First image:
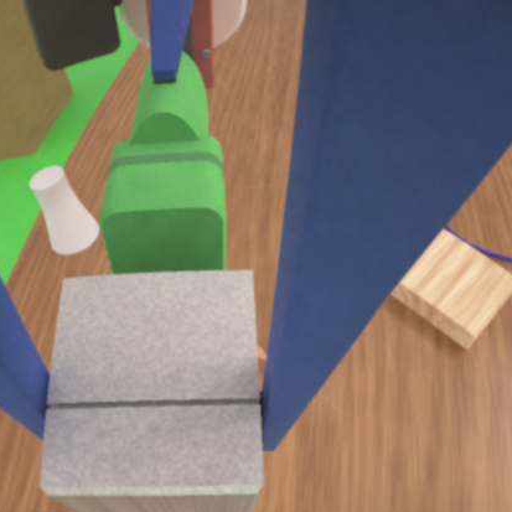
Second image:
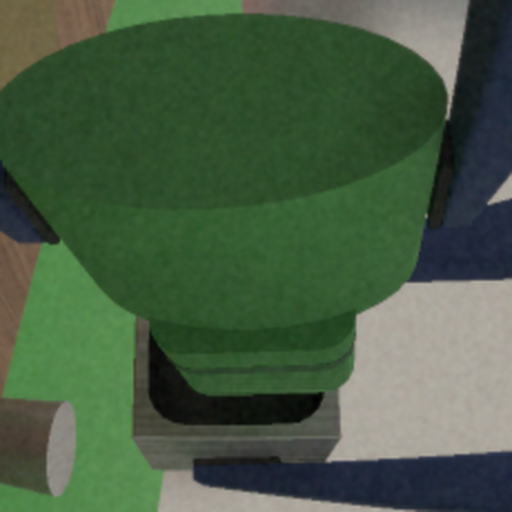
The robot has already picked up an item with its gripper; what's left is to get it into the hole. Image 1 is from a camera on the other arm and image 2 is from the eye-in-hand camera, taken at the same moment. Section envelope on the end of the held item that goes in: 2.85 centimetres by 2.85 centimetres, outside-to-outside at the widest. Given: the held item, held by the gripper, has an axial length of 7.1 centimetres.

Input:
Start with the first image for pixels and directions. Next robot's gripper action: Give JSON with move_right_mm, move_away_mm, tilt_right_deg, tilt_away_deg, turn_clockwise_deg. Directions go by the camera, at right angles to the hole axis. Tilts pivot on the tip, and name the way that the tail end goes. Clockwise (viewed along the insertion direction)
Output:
{"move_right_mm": 0.5, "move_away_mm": 5.4, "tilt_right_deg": 0, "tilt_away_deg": -7, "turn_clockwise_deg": 0}
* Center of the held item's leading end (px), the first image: (165, 252)
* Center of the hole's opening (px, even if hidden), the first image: (165, 319)
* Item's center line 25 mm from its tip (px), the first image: (168, 189)
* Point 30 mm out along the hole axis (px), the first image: (169, 222)
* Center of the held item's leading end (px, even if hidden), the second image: (268, 313)
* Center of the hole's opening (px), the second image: (236, 338)
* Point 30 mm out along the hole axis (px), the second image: (236, 285)
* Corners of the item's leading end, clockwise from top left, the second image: (190, 242), (344, 235), (351, 388), (188, 393)
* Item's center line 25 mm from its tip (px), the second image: (254, 264)
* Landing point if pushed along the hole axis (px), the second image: (265, 338)
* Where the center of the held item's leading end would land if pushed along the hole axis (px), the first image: (163, 307)
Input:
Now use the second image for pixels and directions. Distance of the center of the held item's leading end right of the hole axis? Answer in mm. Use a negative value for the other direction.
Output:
5.4
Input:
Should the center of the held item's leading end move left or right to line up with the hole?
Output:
Left
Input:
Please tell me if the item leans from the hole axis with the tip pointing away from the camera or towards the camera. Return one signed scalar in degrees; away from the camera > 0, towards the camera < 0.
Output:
1
